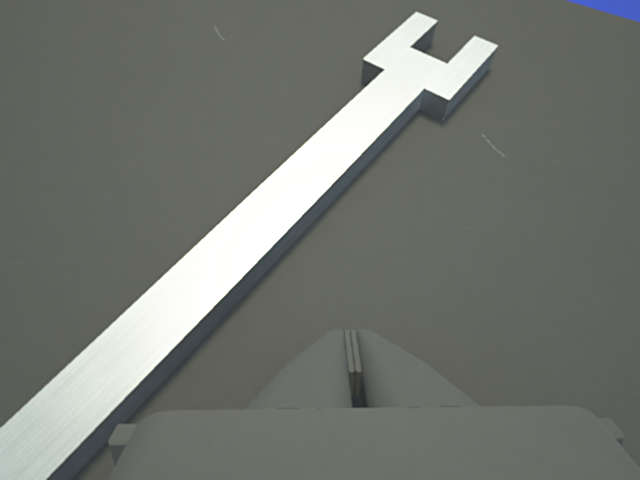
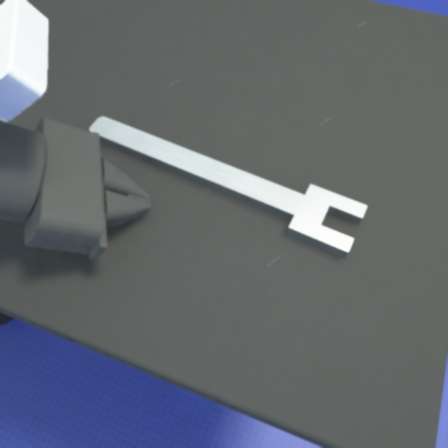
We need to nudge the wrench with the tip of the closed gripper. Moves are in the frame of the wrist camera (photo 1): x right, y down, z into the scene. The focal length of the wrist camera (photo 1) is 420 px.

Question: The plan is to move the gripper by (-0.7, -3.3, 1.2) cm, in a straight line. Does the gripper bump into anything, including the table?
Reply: No.
